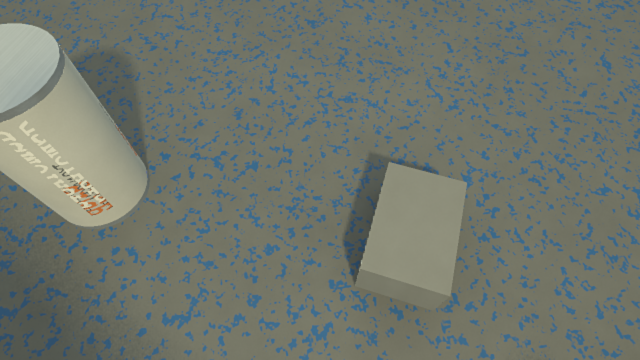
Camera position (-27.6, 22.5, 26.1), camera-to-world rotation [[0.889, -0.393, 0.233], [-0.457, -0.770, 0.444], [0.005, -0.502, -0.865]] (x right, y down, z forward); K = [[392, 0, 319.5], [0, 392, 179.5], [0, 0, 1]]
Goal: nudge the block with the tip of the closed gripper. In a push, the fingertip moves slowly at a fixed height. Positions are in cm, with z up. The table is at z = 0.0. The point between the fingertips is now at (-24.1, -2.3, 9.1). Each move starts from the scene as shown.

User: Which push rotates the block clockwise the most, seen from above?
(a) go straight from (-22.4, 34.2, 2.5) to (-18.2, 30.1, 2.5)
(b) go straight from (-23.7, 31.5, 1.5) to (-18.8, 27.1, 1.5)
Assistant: (a)

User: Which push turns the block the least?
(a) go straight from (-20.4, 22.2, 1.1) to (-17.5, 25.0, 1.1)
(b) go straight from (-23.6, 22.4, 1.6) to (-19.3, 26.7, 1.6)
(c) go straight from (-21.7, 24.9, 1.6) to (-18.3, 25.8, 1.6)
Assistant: (b)

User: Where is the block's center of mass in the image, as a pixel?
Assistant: (410, 234)
